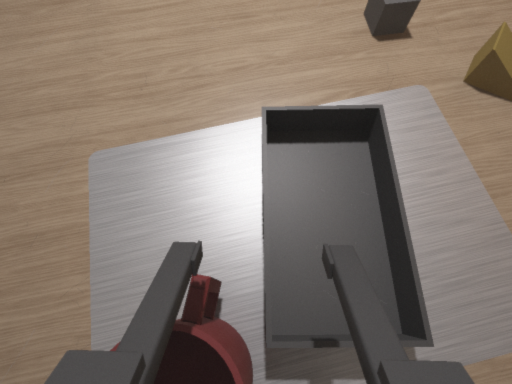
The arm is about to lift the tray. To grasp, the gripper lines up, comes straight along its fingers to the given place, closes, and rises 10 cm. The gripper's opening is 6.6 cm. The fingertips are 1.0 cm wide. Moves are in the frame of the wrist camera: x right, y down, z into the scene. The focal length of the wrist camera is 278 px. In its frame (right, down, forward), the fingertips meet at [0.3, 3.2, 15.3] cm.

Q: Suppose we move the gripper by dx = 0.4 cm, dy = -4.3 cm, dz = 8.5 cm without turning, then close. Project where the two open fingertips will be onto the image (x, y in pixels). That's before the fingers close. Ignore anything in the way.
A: [226, 178] and [303, 179]

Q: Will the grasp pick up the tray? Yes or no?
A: Yes

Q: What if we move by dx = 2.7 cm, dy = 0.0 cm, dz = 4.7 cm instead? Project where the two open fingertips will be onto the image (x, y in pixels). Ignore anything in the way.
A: [252, 235] and [344, 236]

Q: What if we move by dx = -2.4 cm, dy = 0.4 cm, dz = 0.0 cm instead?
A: [160, 254] and [279, 257]
